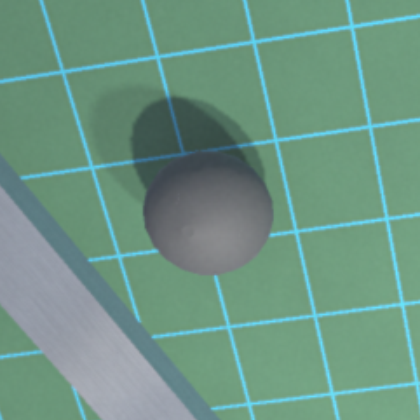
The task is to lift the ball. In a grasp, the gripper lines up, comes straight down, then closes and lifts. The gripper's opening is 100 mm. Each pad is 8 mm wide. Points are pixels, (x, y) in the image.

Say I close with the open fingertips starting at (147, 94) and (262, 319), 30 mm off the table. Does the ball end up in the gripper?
Yes
